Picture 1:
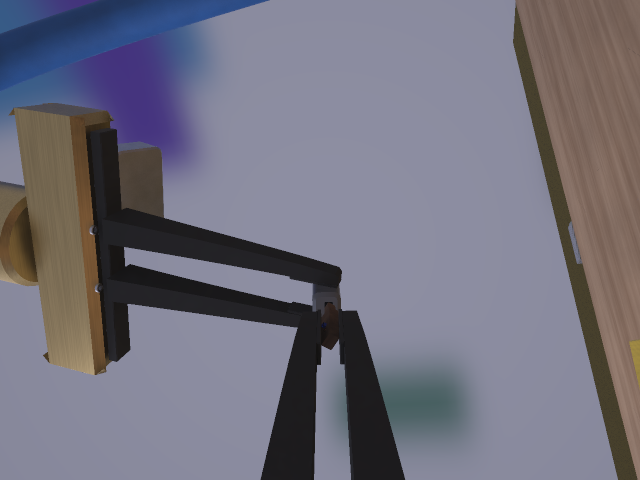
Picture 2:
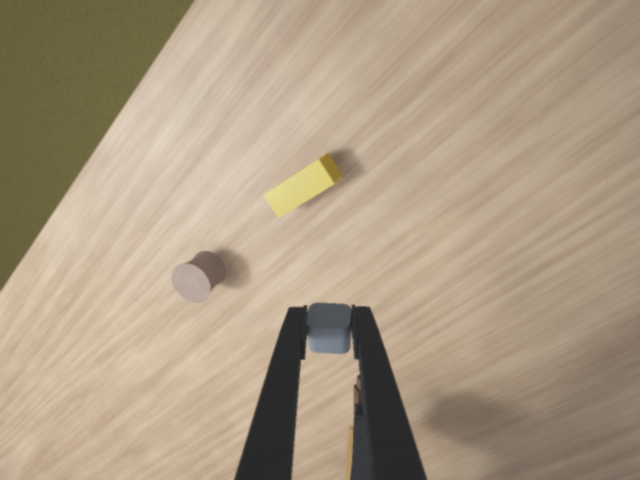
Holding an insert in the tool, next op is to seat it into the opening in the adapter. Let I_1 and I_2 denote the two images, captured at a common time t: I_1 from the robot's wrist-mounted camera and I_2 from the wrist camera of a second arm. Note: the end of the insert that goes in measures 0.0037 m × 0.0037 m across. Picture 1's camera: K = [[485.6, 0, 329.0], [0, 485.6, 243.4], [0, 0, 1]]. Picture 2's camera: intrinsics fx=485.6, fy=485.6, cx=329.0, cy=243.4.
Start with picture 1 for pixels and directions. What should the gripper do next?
Twist the insert 31° anticlockwise, as seen from its rear end. Shift the insert 10.9 mm further from the camera. Then guide it straight in.

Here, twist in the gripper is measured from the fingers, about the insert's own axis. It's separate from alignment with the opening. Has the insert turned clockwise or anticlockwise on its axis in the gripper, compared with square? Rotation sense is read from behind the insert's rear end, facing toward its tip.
Clockwise
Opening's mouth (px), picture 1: (328, 305)
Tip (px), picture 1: (329, 306)
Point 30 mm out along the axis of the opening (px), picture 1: (330, 339)
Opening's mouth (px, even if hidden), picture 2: (335, 341)
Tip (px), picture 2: (362, 377)
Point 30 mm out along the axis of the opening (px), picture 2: (337, 387)
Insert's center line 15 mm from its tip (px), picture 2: (361, 398)
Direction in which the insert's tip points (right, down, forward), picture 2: [-0.03, -0.81, -0.58]
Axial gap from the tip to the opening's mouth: 21.6 mm
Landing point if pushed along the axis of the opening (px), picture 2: (362, 343)
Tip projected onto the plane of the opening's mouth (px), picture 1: (328, 285)

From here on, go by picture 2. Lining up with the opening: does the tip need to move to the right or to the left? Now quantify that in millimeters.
Left, 10.8 mm

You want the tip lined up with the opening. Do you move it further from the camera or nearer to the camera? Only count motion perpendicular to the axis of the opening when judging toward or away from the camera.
Further

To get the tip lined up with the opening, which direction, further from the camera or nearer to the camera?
Further

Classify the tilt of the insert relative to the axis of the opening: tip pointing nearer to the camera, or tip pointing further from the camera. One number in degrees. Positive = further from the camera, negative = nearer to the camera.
1

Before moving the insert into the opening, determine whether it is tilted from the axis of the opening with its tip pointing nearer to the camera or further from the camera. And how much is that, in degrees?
Further, 1°
